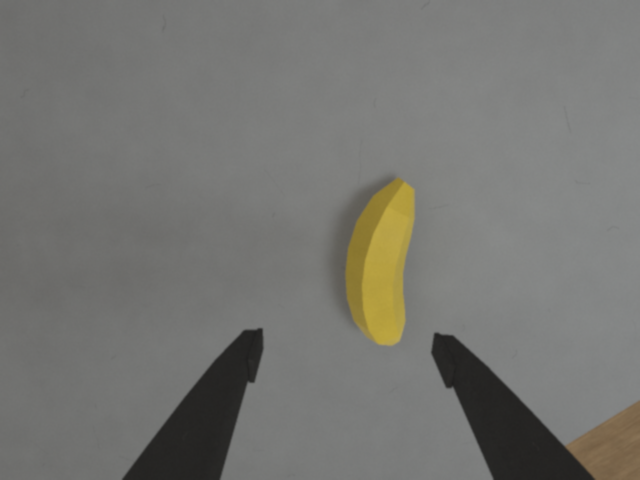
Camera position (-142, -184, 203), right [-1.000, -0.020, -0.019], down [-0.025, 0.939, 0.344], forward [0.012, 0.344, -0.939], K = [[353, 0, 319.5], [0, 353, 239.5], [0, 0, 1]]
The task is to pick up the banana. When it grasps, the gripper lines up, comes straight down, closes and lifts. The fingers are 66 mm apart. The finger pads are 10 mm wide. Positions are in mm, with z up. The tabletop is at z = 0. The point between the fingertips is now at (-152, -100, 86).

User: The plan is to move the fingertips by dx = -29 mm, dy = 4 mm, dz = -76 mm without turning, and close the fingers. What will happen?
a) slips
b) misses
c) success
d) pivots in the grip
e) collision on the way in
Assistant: c
